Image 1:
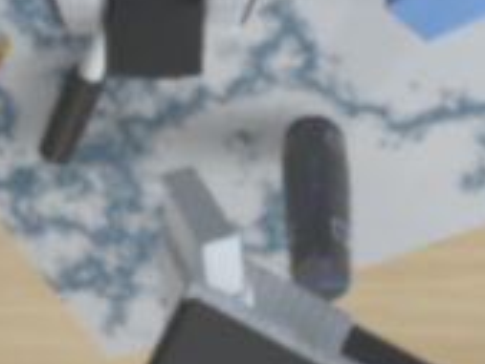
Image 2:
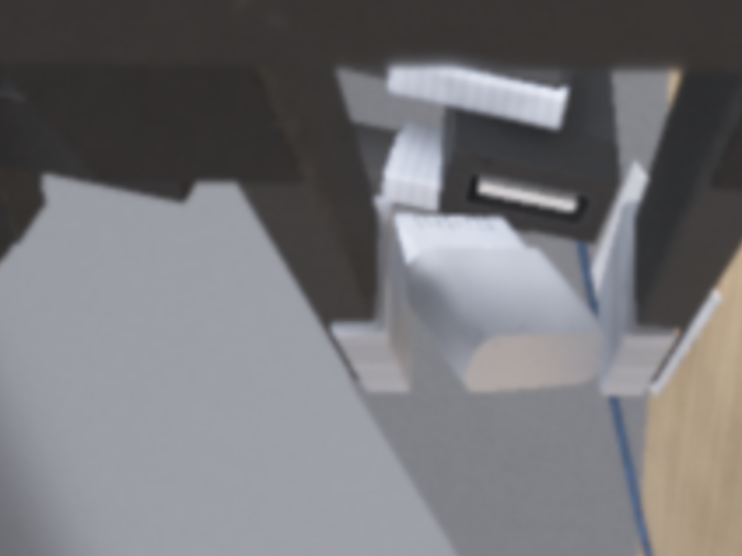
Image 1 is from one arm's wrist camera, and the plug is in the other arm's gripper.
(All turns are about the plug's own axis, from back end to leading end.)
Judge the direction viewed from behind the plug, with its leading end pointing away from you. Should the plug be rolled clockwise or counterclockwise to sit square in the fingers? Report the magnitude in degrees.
21° counterclockwise
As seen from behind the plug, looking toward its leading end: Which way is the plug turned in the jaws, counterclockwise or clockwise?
clockwise
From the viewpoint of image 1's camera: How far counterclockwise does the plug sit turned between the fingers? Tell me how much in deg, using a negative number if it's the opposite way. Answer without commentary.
21
